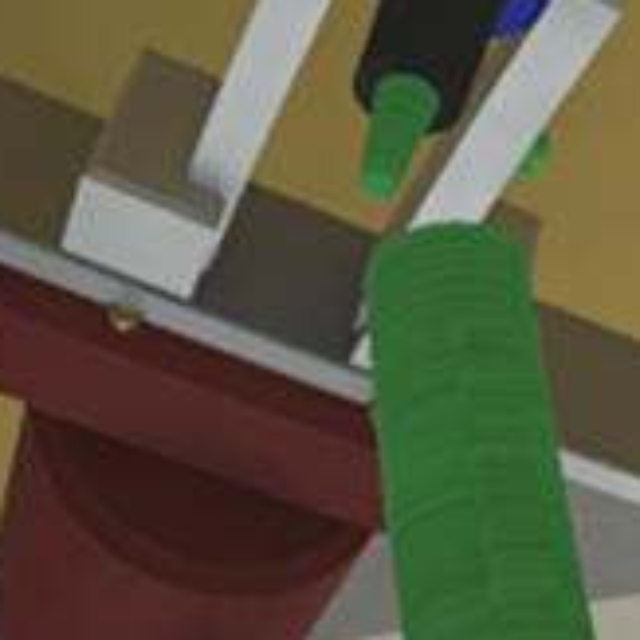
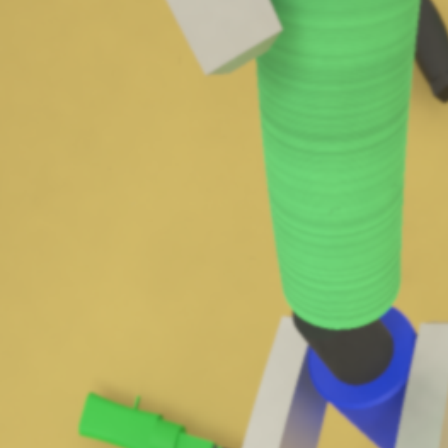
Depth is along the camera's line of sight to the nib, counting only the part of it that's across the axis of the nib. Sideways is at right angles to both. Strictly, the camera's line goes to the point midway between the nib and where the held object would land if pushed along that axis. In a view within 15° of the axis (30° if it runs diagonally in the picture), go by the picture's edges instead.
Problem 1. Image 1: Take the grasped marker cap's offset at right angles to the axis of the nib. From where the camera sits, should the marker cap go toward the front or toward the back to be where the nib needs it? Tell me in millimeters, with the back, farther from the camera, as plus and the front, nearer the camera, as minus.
-5 mm
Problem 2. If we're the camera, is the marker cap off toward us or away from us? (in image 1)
away from us
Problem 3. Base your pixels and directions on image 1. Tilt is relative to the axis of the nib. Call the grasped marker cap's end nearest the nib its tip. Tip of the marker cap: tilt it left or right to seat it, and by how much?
Right by 17°
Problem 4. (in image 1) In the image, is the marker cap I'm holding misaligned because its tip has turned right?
No
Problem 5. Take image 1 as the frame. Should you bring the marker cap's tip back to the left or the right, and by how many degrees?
The right, 17°
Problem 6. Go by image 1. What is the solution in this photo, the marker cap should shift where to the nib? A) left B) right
A
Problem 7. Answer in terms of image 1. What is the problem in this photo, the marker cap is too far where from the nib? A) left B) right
B
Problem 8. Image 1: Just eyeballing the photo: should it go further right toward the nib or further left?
It should go further left.
